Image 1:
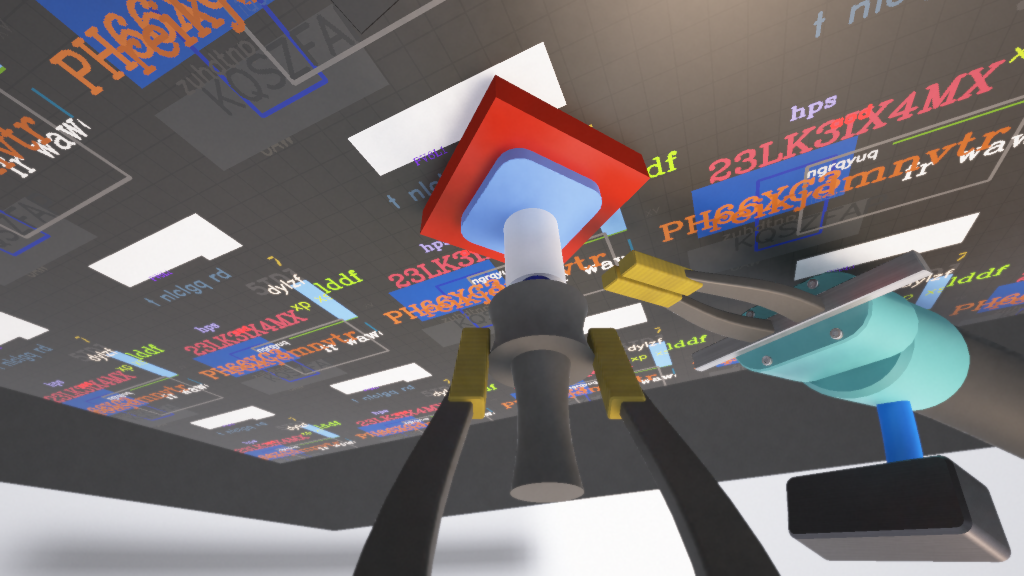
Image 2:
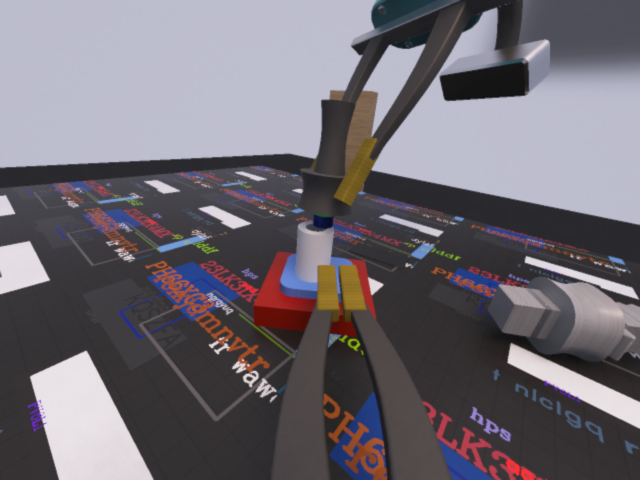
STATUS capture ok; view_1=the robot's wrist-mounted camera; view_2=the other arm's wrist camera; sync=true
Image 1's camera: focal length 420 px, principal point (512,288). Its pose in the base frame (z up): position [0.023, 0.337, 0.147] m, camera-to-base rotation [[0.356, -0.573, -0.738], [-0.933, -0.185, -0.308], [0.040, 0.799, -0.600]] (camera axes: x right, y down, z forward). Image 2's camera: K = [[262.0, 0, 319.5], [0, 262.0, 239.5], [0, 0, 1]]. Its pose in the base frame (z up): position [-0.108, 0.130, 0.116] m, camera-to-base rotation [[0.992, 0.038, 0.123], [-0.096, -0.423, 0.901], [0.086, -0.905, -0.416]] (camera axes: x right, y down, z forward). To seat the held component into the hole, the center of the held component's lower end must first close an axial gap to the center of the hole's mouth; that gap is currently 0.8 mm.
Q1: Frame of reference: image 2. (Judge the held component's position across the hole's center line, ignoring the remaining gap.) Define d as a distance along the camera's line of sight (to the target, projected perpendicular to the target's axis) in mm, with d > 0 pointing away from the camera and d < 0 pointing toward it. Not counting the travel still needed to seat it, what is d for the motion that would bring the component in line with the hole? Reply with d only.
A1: -2
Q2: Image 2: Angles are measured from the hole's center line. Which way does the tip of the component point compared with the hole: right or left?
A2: Left
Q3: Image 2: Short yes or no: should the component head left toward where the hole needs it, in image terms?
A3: Yes
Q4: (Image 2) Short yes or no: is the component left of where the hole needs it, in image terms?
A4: No
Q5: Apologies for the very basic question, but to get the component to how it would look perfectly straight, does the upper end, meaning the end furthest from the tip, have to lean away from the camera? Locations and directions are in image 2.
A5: No
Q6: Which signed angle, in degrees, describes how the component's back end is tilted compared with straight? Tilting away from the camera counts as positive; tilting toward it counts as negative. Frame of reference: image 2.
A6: +4°
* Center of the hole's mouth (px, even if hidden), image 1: (536,292)
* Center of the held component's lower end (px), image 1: (536,286)
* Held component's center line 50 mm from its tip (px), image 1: (543,420)
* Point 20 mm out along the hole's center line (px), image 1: (540,338)
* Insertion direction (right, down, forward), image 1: [-0.04, -0.80, 0.60]
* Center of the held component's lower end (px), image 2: (322,225)
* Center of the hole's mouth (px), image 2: (316,227)
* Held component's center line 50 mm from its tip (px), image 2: (333,141)
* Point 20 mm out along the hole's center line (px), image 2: (318,196)
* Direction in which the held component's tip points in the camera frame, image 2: [-0.12, 0.93, 0.36]
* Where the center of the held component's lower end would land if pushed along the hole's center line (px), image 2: (322,226)
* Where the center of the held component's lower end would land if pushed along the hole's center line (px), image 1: (536,284)
